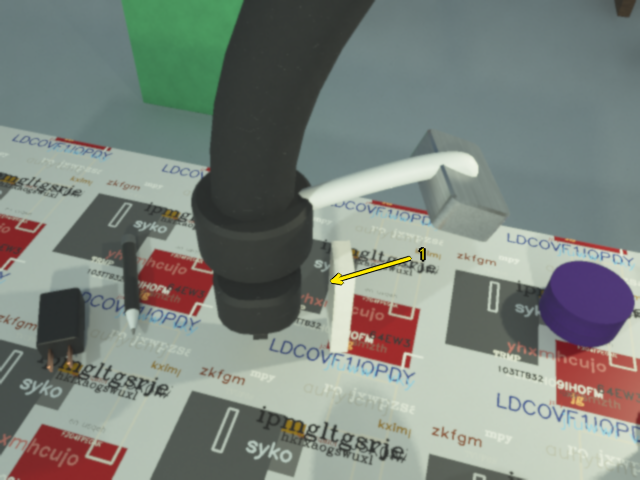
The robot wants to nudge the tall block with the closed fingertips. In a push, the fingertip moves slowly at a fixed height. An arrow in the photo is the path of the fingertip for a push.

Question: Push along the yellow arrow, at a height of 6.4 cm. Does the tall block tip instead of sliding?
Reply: Yes.
